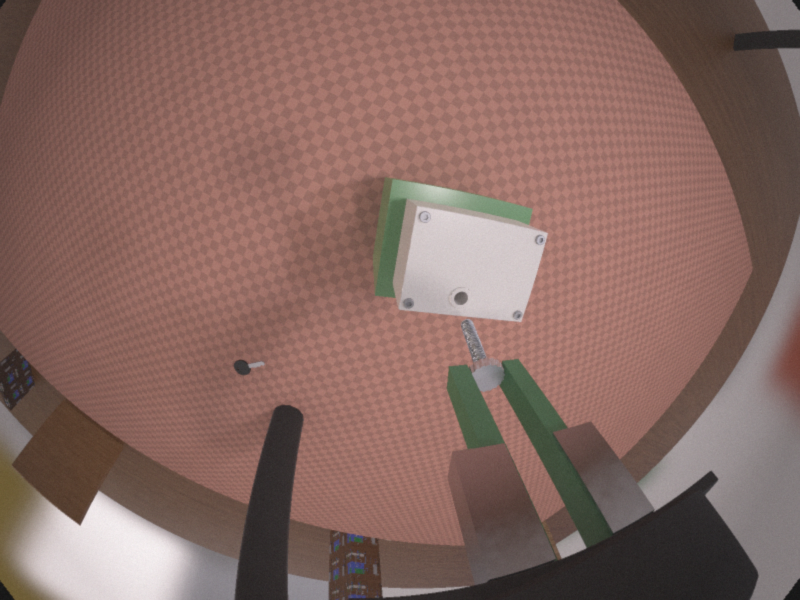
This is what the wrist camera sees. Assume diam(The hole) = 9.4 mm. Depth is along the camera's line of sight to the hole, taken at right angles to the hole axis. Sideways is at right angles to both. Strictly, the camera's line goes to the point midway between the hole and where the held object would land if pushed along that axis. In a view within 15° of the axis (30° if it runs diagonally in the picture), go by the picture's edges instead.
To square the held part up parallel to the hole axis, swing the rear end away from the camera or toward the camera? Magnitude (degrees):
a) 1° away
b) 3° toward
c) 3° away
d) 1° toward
b

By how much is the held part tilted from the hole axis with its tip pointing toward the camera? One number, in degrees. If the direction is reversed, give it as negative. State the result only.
3

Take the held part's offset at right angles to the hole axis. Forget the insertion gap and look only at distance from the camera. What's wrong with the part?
Too far from the camera.

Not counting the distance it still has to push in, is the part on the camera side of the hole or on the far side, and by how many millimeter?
On the far side, 10.6 mm.

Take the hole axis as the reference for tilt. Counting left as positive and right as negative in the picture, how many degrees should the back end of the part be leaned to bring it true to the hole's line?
-7°
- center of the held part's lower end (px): [466, 324]
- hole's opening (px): [461, 298]
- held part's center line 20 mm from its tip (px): [474, 344]
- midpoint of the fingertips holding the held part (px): [482, 373]
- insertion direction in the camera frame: [-0.09, -0.39, 0.92]
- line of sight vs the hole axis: 29°
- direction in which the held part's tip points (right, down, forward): [-0.03, -0.49, 0.87]
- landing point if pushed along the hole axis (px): [461, 315]
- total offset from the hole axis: 12.1 mm
